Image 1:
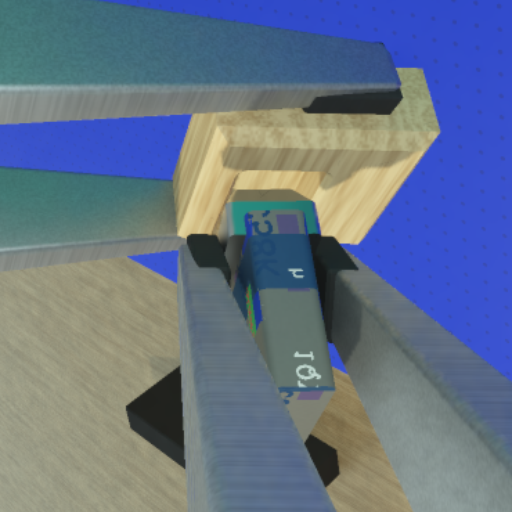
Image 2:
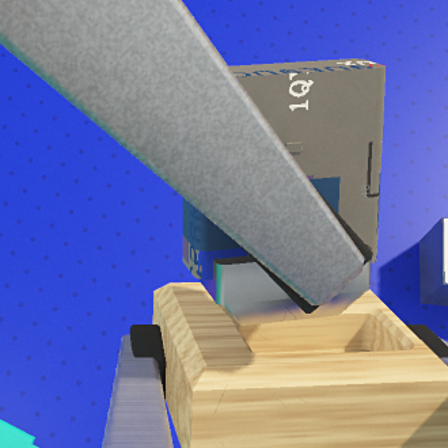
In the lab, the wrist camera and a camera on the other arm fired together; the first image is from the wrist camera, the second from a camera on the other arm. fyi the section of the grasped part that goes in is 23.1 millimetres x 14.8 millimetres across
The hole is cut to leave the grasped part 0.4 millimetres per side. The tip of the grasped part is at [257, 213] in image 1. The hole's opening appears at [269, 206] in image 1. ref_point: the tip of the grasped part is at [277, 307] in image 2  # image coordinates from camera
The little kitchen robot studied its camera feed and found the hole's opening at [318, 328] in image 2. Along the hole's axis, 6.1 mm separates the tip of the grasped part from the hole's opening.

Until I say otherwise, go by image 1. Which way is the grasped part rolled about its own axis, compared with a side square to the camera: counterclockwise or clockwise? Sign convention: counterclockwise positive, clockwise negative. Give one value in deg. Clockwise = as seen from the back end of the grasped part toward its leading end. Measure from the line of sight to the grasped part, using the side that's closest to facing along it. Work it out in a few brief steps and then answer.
Across its leading end, its midline runs from [227, 214] to [286, 213]
Square to the camera, that would run from [227, 217] to [286, 210]
So it's rolled about 13° clockwise
Answer: -13
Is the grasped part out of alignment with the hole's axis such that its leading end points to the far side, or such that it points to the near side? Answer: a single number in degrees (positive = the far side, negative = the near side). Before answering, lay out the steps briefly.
If it were straight, the grasped part would be seen about 62° from end-on
It's seen about 60° from end-on
Its back end leans 62 - 60 = 2° to the near side, so its leading end points to the far side
Answer: +2
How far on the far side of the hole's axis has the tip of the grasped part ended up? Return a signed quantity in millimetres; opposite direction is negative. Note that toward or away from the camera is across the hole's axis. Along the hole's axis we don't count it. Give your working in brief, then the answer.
Image 1: leading end at [257, 213], hole at [269, 206]
Image 2: leading end at [277, 307], hole at [318, 328]
Let g be the gap along the axis, d the offset away from image 1's camera, and s the offset to the right in image 1
s ≈ -2.3 mm
In image 1 it looks 0.9 mm out along the axis: 0.88 g + 0.47 d = 0.9
In image 2 it looks -6.2 mm across the axis (right is positive): 0.79 d - 0.61 s = -6.2
Solving: g = 6.2 mm, d = -9.6 mm
Answer: -9.6
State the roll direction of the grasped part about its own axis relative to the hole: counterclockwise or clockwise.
counterclockwise
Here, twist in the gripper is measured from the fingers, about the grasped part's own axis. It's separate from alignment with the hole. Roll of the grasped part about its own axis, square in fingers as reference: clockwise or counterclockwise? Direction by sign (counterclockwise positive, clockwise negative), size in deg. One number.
0
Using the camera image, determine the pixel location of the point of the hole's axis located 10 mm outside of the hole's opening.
[276, 255]
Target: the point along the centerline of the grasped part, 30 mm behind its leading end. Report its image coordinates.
[281, 381]
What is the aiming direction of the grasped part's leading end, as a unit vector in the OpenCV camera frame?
[-0.01, -0.80, 0.60]
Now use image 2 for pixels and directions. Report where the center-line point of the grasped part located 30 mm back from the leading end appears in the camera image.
[282, 110]
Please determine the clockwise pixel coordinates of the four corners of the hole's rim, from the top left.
[232, 311], [372, 307], [411, 347], [256, 352]
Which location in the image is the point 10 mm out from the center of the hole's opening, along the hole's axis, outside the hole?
[322, 269]
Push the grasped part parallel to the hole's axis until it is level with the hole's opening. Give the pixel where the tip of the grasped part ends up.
[275, 344]
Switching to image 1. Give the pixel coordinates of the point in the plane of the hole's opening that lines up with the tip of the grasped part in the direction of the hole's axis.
[252, 183]
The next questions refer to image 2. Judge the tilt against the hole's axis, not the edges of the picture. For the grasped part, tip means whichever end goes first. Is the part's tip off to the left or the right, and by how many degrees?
The right, 2°
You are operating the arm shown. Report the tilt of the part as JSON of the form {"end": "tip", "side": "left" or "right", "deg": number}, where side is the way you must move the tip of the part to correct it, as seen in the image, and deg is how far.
{"end": "tip", "side": "left", "deg": 2}
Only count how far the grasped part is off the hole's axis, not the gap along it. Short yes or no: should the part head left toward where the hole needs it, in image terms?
No
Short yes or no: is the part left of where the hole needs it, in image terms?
Yes
